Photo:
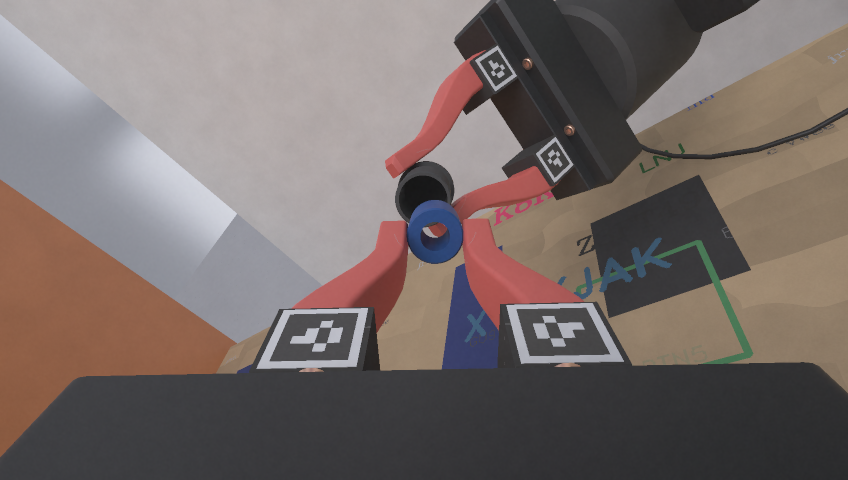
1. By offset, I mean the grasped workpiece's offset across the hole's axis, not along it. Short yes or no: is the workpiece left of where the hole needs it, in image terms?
No
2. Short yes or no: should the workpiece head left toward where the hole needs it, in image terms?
Yes
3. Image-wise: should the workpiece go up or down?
Up
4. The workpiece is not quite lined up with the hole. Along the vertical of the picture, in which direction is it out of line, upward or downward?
Downward
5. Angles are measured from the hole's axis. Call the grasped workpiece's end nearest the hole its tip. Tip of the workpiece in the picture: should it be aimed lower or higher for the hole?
higher
